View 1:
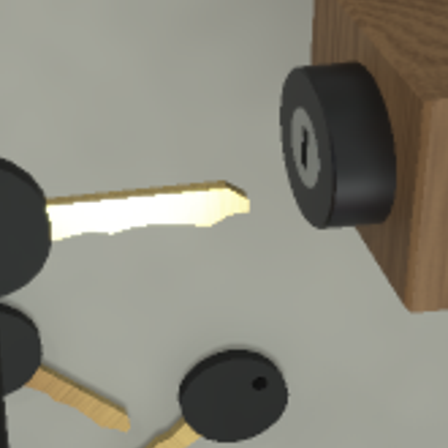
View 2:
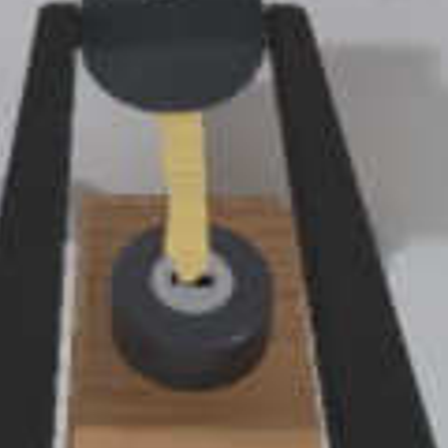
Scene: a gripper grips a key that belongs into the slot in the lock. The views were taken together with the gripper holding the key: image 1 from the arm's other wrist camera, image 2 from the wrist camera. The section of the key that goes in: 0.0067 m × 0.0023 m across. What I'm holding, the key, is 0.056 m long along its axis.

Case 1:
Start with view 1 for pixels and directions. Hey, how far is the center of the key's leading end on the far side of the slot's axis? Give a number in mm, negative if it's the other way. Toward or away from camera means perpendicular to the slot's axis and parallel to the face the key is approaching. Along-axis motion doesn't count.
-7.9
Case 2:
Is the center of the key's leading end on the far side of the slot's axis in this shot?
no
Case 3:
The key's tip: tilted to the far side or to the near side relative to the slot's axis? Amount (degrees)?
near side, 6 deg
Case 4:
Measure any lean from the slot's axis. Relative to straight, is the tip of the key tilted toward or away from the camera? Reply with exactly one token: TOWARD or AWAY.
TOWARD
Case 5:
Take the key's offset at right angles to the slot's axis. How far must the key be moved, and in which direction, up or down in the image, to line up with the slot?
7.3 mm up
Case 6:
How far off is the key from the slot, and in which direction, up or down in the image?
7.3 mm down
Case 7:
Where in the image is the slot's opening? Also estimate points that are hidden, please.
[304, 147]
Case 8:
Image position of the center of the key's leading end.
[246, 201]
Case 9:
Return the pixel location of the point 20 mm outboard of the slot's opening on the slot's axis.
[180, 159]
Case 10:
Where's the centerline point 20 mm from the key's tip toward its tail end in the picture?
[115, 214]
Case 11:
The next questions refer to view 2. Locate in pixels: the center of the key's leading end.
[186, 276]
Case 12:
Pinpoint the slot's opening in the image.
[192, 280]
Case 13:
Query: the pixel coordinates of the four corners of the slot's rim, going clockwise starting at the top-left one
[169, 273], [214, 273], [215, 287], [170, 286]
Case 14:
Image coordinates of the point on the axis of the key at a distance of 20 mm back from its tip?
[180, 165]
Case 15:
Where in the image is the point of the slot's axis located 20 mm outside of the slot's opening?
[195, 184]
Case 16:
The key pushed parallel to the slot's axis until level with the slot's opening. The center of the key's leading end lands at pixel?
[184, 336]
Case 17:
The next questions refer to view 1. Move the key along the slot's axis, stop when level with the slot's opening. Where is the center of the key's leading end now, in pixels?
[327, 193]
